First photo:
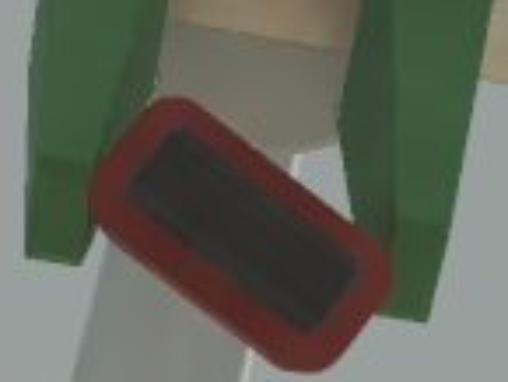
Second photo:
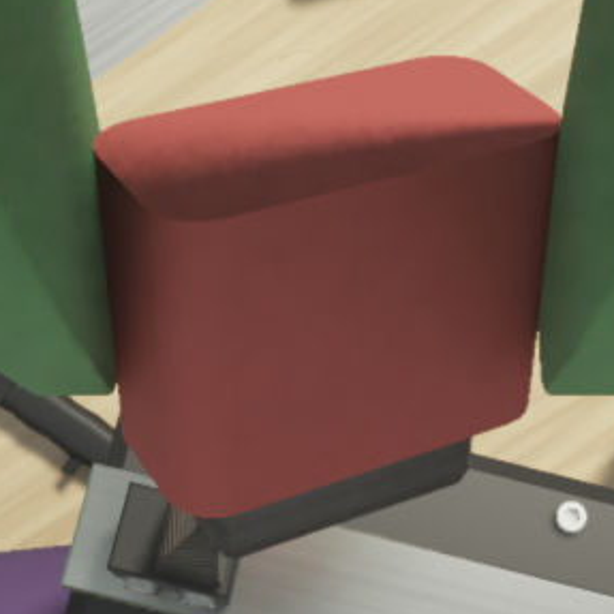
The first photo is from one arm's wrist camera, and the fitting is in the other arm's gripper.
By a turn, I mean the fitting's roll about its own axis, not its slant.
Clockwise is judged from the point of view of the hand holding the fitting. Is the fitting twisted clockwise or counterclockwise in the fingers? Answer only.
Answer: counterclockwise
